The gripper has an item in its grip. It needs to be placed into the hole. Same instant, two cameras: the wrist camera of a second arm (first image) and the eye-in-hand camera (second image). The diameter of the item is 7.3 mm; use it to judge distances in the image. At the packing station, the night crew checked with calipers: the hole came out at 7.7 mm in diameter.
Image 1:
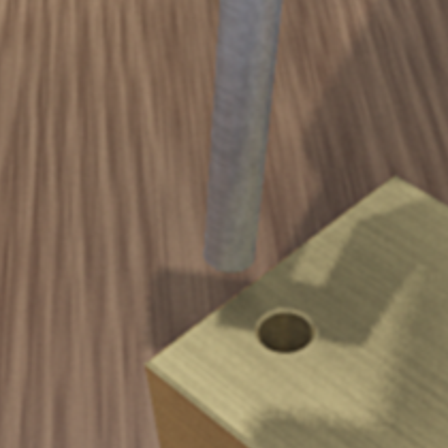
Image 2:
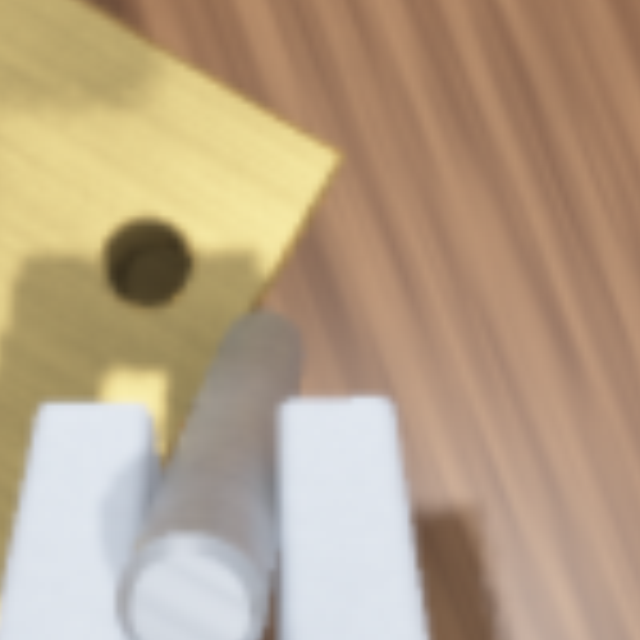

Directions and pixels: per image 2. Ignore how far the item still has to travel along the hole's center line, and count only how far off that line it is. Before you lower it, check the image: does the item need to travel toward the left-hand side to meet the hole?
Yes
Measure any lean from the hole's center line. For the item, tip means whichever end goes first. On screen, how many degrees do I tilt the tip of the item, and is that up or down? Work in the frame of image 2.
11°, down
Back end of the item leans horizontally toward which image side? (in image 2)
Left
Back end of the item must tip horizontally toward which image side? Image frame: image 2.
Right
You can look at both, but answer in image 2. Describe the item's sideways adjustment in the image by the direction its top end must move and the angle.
Right, 4°
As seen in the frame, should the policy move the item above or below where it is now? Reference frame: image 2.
Above
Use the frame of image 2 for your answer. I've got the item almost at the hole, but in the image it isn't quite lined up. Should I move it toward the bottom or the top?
top
